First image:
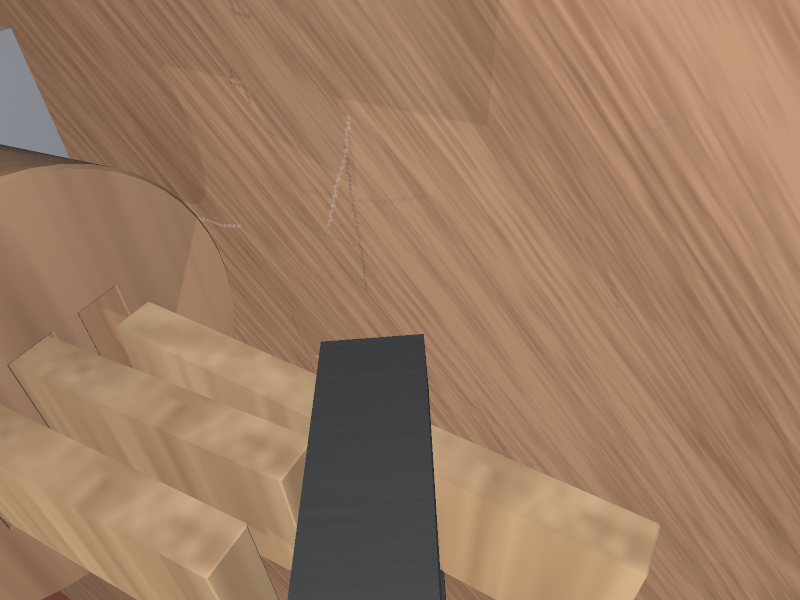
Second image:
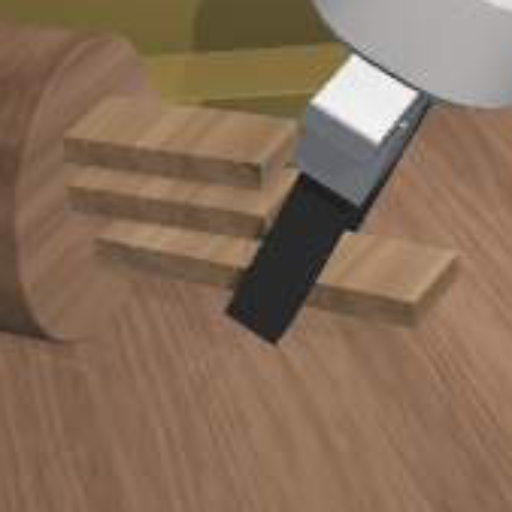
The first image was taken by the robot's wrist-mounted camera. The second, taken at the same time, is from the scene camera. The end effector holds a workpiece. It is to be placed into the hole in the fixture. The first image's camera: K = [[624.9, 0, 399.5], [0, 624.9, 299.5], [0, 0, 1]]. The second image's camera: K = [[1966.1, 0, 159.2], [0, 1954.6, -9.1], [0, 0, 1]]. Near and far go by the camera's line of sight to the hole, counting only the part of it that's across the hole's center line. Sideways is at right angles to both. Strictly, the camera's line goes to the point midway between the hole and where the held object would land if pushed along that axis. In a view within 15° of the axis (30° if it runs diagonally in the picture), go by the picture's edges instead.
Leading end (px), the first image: (151, 363)
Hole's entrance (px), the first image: (124, 353)
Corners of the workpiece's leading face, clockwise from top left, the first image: (114, 326), (147, 301), (181, 393), (154, 419)
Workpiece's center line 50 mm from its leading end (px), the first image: (433, 499)
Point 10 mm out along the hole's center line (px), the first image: (169, 370)
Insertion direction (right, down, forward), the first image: [-0.88, -0.23, 0.41]
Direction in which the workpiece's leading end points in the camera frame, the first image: [-0.87, -0.32, 0.37]
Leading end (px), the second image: (122, 227)
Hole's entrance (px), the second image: (99, 223)
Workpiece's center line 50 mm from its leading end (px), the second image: (325, 267)
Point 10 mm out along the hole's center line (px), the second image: (139, 229)
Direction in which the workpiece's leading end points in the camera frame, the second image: [-0.85, -0.11, 0.52]
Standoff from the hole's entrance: 0.59 cm
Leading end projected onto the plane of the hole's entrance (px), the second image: (99, 223)
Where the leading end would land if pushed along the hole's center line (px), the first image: (125, 353)
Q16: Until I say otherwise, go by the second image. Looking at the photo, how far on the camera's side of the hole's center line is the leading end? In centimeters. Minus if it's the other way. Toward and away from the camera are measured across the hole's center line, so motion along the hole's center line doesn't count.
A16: 0.01
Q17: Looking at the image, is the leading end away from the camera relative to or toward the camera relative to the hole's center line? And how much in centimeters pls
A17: Toward, 0.01 cm
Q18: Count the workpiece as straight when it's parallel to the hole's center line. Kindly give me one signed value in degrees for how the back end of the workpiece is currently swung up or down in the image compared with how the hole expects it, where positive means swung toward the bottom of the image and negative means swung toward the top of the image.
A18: +2°
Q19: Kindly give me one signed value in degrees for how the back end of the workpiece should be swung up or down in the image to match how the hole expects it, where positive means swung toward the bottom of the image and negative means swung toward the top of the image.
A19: -2°
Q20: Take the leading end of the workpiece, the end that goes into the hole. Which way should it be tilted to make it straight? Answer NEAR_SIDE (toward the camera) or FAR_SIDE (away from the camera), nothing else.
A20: NEAR_SIDE
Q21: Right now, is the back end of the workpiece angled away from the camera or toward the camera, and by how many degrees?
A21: Toward the camera, 5 degrees
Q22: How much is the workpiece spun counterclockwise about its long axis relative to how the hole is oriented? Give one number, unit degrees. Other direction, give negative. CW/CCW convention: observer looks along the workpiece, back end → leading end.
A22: 0
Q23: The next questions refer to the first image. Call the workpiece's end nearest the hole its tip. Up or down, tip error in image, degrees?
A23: Up 4°
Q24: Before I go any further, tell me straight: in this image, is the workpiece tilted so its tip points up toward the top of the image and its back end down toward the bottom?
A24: Yes
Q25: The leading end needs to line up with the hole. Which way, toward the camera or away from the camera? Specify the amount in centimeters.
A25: Toward, 0.01 cm
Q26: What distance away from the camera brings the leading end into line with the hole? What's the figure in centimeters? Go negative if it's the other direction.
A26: -0.01
